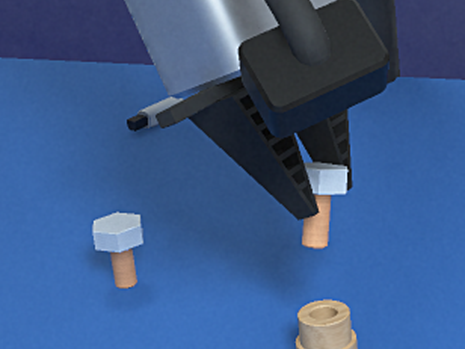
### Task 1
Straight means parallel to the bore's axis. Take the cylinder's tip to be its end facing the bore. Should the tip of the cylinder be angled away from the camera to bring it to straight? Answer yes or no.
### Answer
yes
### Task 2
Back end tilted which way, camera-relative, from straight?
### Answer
Away from the camera.
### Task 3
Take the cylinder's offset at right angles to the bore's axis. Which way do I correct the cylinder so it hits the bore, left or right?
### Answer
right
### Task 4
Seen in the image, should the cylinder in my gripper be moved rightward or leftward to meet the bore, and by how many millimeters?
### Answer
Rightward, 1.2 mm
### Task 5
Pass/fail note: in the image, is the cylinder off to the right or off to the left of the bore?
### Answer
Off to the left
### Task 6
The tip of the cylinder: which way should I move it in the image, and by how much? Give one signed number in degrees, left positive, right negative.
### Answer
-9.2°
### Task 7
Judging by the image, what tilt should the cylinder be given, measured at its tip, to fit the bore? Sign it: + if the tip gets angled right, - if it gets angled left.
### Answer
9.2°
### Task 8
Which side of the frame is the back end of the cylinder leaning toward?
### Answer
Right
